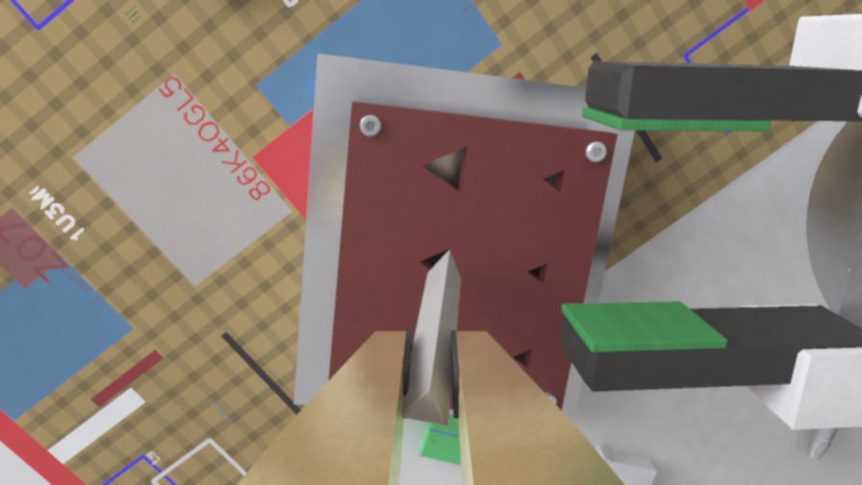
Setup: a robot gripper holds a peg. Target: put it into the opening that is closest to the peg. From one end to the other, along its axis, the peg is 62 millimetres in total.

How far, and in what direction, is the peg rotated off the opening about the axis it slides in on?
27 degrees counterclockwise
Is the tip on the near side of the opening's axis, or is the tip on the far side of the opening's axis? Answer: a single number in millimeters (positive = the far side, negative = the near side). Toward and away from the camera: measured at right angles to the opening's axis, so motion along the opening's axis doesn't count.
-2
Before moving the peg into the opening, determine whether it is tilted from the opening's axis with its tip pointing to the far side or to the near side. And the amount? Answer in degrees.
Near side, 3°
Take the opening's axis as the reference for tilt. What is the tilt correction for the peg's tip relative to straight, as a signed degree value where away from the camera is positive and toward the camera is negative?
+3°
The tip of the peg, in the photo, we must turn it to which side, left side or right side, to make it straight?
left
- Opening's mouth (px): x=437, y=263
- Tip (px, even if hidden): x=446, y=266
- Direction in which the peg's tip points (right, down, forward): [0.08, -0.38, 0.92]
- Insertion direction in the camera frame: [-0.08, -0.28, 0.96]
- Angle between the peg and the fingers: 7°
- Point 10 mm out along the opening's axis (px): x=441, y=274
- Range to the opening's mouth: 17.4 cm
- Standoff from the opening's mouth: 9 mm
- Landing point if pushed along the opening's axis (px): x=443, y=256
